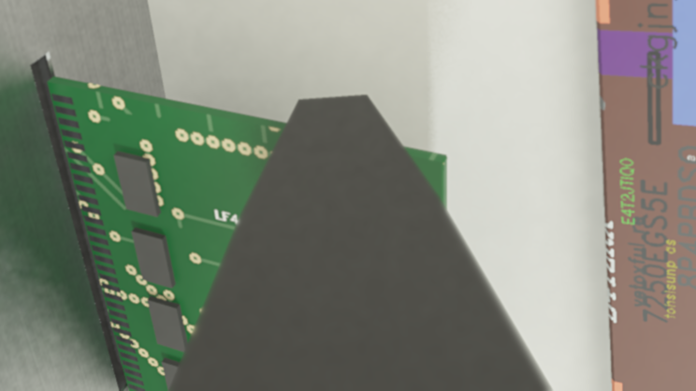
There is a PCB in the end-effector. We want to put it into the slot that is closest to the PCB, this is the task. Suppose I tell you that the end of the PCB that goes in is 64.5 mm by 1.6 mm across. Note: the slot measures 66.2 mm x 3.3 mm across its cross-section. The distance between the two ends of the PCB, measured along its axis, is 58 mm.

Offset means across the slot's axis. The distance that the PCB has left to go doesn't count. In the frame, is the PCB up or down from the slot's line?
It's down from the line in the frame.
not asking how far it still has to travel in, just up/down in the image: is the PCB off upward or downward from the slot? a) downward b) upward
a
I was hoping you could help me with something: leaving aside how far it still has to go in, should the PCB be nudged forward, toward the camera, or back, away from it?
forward
